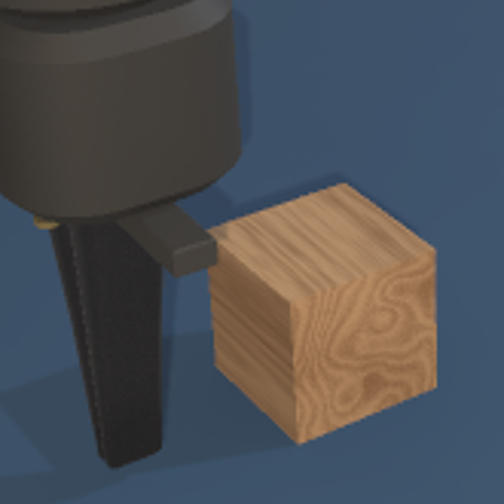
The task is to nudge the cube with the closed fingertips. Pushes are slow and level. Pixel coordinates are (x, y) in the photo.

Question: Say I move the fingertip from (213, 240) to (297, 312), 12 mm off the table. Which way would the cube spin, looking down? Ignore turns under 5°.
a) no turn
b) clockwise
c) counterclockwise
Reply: a
